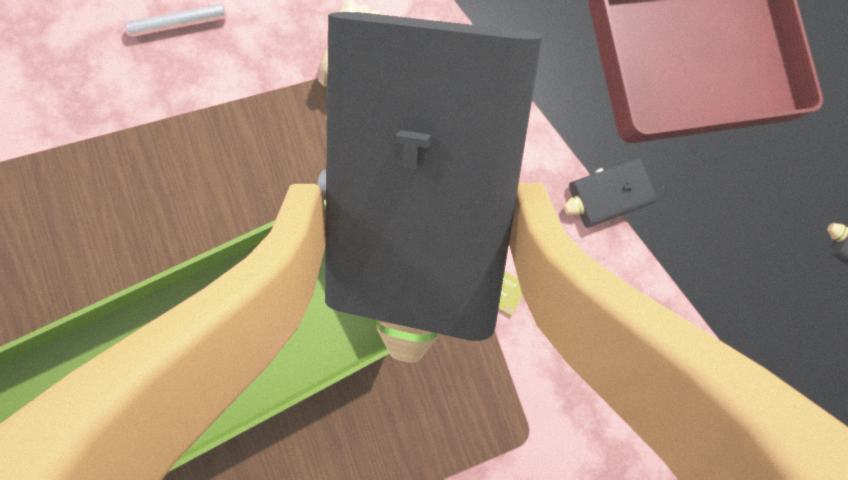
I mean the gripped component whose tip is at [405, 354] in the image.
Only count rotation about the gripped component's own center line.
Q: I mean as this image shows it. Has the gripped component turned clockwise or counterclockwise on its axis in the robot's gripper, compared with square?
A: clockwise
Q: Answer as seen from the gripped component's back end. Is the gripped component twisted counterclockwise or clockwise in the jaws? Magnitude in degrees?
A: clockwise, 16°
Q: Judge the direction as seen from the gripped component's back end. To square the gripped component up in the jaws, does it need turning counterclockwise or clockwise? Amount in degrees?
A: counterclockwise, 16°
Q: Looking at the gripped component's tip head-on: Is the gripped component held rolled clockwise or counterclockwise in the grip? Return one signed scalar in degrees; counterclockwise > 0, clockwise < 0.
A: 16
